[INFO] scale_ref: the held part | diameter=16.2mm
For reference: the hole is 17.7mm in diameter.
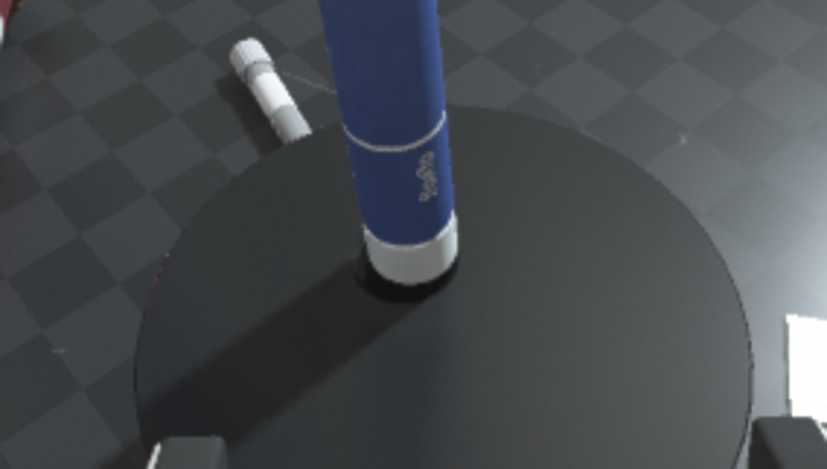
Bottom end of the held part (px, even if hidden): [413, 248]
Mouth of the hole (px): [404, 258]
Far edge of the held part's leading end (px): [410, 217]
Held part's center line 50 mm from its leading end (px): [385, 53]
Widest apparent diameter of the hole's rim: 95 px
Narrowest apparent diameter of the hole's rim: 77 px
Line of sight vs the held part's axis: 35°
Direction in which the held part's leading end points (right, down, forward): [0.09, 0.67, 0.73]
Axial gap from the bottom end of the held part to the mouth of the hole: 3.7 mm
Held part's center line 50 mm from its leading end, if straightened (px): [398, 43]
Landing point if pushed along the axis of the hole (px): [413, 260]
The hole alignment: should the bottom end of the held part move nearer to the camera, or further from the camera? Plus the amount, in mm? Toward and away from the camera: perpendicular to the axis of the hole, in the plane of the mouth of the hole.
Further, 0.6 mm
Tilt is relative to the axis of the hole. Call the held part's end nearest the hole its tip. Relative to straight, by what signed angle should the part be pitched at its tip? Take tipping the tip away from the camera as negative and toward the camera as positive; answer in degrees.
+2°
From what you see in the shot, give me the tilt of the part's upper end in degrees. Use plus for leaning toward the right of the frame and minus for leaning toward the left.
-2°
